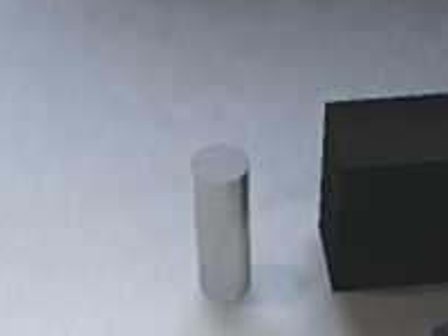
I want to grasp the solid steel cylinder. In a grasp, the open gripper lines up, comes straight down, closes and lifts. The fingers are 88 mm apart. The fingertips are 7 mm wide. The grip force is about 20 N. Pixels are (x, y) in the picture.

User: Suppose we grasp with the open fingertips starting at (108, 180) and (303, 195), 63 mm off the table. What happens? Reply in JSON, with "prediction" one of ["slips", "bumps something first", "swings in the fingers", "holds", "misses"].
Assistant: {"prediction": "holds"}
